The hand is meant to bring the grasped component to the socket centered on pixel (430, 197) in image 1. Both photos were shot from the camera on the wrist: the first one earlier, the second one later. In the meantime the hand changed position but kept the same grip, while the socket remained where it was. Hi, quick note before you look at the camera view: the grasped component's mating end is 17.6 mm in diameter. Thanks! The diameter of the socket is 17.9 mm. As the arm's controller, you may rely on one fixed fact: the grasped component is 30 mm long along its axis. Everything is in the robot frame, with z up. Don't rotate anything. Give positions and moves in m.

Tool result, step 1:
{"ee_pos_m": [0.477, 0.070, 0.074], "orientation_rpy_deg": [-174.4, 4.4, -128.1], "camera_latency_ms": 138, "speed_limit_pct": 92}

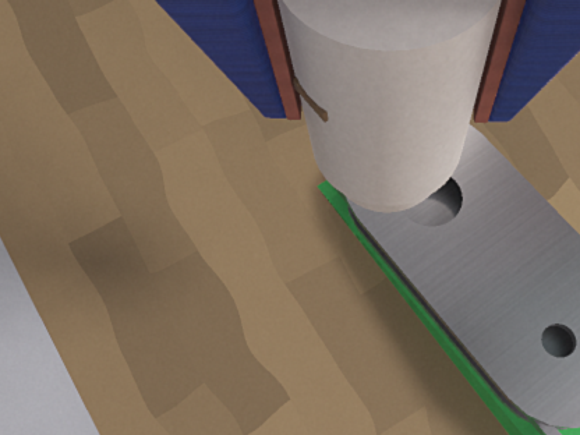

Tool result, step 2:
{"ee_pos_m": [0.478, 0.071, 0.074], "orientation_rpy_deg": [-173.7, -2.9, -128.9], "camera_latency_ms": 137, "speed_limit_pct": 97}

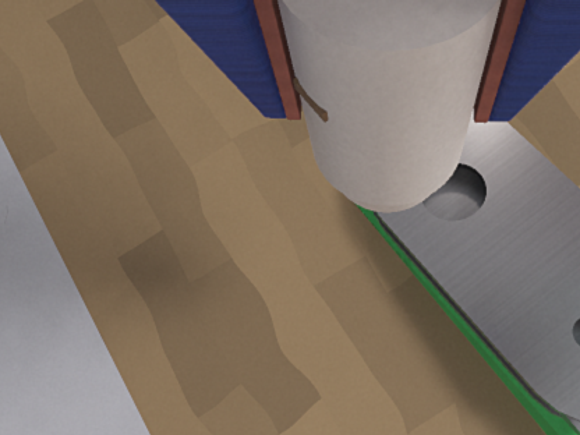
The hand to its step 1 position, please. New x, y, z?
[0.477, 0.070, 0.074]
